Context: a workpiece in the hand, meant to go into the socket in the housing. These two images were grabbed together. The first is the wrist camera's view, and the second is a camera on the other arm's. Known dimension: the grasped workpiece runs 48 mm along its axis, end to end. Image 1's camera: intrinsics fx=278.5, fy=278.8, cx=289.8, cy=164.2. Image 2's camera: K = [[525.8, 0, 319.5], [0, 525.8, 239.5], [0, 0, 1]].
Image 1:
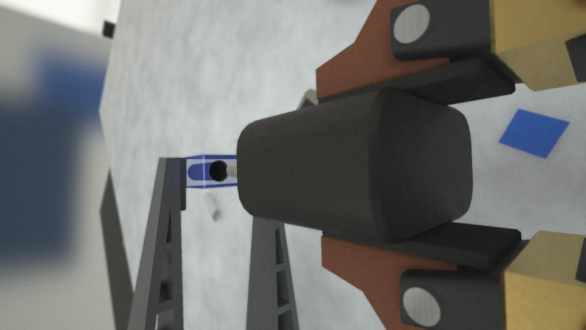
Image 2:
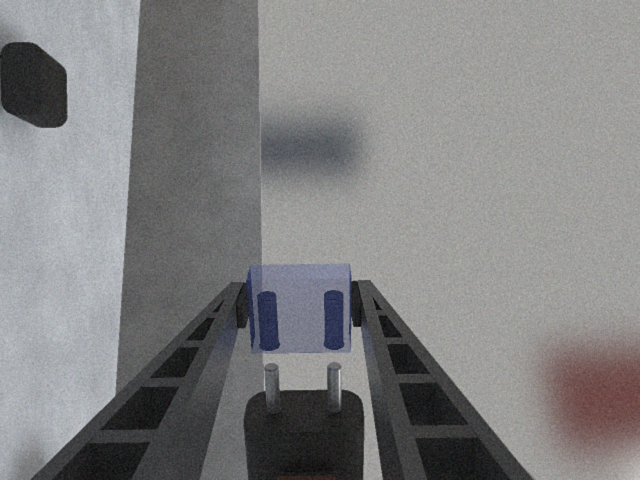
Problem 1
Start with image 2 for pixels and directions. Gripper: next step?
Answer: It's lined up and straight, so push it straight in.
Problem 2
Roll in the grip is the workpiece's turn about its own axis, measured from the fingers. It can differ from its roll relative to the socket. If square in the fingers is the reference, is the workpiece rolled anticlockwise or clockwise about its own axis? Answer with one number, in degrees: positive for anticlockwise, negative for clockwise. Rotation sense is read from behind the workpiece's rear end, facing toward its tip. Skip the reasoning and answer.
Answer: 0
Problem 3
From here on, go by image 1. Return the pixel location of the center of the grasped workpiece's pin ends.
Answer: x=261, y=169
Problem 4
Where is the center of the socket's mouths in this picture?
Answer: x=247, y=170
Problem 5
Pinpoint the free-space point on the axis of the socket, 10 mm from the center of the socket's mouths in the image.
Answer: x=266, y=169
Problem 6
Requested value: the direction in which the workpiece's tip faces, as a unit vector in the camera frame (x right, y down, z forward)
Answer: [-0.67, 0.03, 0.75]
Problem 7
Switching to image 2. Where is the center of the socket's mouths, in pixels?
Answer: x=301, y=344
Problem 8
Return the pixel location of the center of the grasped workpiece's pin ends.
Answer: x=302, y=365
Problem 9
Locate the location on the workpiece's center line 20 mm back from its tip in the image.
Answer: x=304, y=418
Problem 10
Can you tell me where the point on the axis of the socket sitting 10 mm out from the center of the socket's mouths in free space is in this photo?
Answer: x=302, y=372
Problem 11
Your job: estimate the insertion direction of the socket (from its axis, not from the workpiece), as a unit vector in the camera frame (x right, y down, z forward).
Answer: [-0.01, -0.92, -0.39]
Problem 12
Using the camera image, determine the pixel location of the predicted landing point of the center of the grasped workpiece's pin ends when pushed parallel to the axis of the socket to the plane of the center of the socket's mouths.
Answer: x=302, y=344
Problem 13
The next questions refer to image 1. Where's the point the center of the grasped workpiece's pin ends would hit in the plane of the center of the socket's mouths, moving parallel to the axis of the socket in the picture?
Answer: x=247, y=169
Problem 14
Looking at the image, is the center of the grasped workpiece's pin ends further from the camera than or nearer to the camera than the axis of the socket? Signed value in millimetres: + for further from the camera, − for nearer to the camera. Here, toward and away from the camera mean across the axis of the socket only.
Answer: 0
